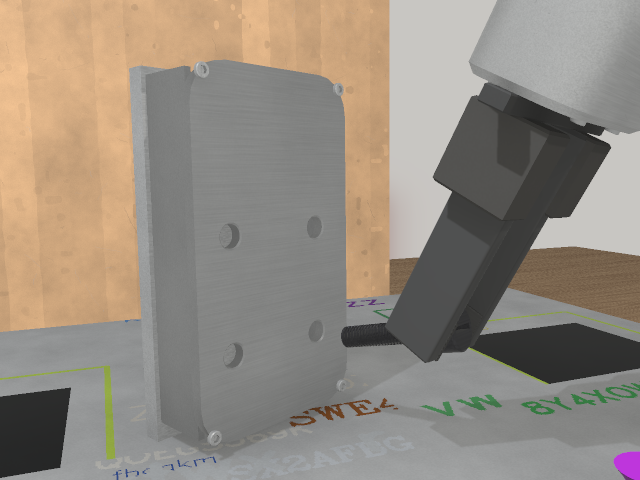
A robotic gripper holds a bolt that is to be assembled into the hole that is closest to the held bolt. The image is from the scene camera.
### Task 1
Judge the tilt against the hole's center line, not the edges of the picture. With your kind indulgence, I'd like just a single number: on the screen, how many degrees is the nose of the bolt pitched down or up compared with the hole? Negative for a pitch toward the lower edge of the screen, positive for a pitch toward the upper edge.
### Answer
-14°
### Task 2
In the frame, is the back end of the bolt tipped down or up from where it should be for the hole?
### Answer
up
